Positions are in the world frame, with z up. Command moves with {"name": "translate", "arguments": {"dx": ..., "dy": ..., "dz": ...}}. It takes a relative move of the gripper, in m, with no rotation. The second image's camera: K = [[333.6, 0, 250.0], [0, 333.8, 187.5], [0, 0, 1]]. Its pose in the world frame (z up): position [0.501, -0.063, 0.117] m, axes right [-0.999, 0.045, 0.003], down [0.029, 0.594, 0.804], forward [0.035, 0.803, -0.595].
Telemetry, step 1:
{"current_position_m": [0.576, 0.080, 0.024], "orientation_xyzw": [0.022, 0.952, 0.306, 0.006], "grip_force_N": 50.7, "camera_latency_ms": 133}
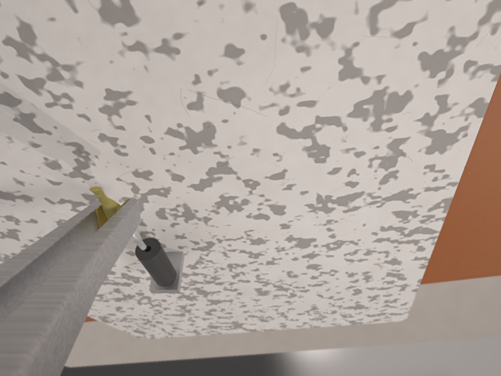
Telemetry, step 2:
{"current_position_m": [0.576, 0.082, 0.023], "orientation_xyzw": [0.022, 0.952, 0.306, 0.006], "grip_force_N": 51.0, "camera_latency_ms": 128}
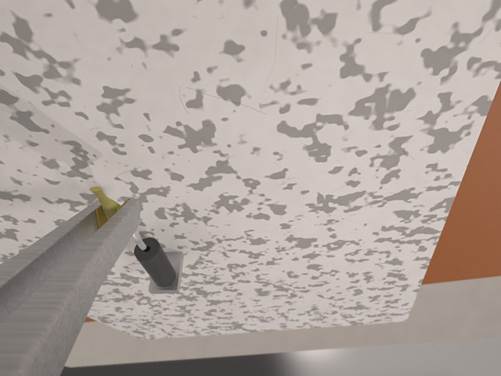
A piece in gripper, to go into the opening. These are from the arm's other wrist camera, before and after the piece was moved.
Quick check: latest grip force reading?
51.0 N

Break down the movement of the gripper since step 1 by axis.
[0.000, 0.002, -0.001]

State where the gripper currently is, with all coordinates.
[0.576, 0.082, 0.023]
